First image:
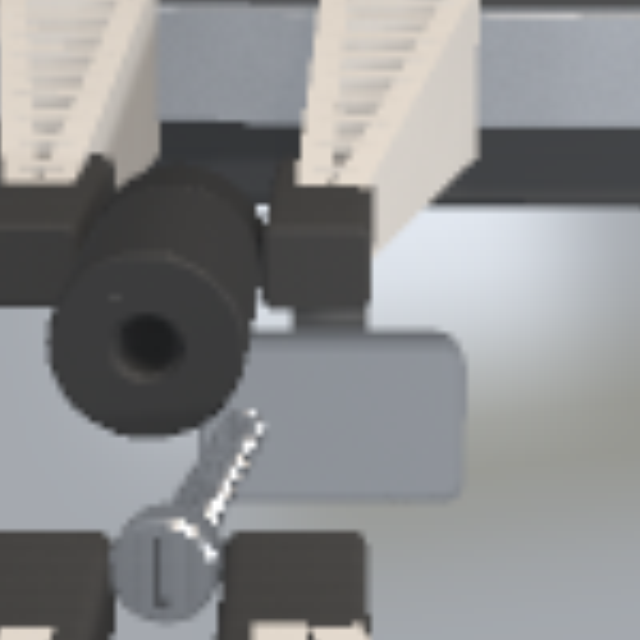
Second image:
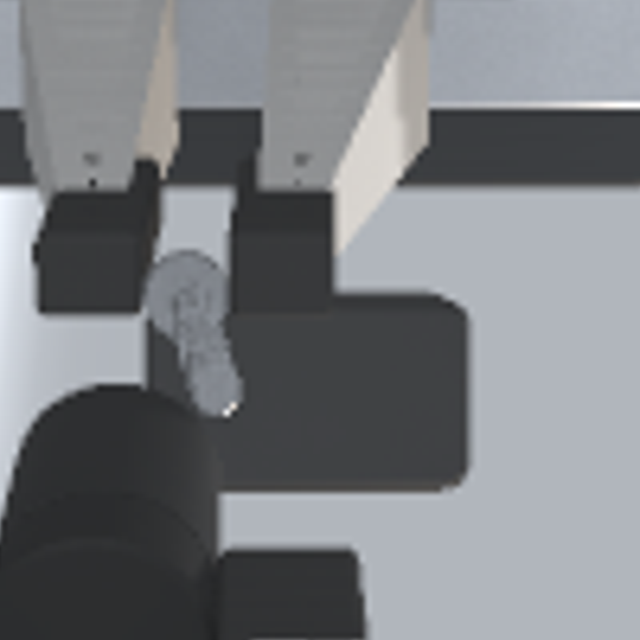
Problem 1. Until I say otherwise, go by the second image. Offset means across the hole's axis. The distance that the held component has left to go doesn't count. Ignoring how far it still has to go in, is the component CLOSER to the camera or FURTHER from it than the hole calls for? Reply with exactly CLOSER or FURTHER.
CLOSER
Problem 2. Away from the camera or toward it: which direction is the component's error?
Toward the camera.
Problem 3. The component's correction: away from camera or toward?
Away from the camera.
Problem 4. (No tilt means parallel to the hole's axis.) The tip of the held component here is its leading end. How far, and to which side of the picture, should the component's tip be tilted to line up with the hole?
6° to the left
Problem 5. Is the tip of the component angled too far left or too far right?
Too far right
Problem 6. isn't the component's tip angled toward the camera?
yes
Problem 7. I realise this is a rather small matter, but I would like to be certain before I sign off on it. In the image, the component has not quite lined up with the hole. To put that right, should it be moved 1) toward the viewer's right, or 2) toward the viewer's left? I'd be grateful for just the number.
2
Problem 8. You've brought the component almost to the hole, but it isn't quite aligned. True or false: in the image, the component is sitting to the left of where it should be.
False
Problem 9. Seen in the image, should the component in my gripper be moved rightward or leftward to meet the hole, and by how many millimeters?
Leftward, 7.1 mm
